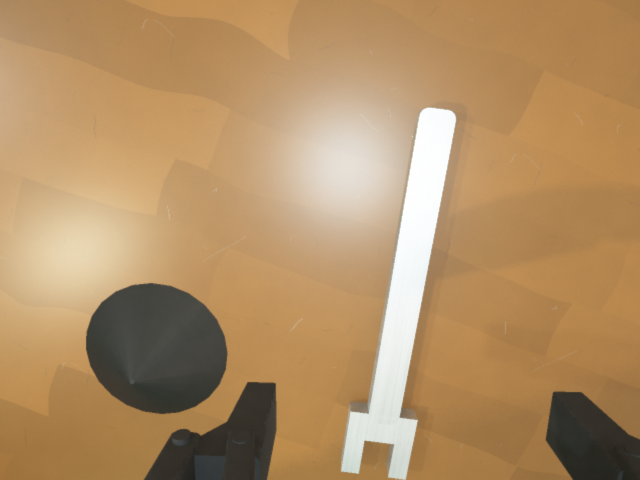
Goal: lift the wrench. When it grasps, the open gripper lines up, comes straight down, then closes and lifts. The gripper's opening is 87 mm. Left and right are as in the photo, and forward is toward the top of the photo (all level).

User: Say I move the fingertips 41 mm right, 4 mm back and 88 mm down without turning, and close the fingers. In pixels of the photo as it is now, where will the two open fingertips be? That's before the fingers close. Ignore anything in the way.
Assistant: (376, 314) and (549, 319)

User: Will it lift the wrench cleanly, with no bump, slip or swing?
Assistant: Yes.

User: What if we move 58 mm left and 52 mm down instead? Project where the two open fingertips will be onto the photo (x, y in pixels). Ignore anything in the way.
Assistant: (157, 335) and (357, 341)
